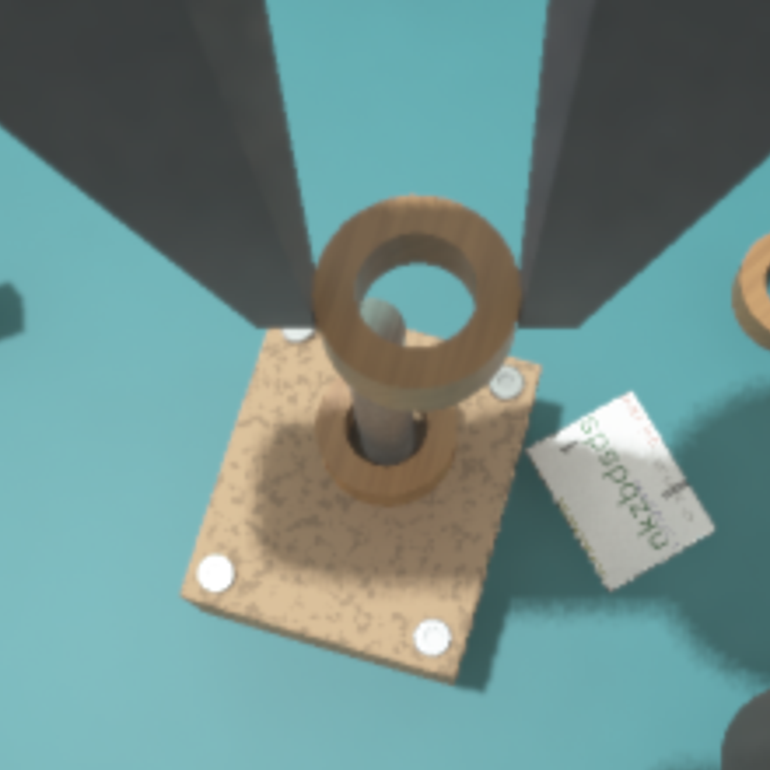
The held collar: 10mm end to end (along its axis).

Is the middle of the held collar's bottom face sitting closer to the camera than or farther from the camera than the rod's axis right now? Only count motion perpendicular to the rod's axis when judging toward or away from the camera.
closer
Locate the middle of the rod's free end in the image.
[370, 330]
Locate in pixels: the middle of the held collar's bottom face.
[417, 317]
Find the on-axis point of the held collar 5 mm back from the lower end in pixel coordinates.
[417, 303]
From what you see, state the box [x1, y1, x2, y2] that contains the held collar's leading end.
[320, 228, 515, 411]
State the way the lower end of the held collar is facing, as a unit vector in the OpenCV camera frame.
[0.00, 0.30, 0.95]
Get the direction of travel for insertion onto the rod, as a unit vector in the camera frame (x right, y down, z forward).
[0.00, 0.30, 0.95]
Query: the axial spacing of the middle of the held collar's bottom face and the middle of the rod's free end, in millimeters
14.0 mm
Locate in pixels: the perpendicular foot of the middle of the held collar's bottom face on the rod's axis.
[364, 292]
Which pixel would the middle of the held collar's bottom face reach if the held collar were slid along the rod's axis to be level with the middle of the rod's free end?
[419, 354]
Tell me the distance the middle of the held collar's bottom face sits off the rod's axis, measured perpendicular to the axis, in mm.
7.4 mm
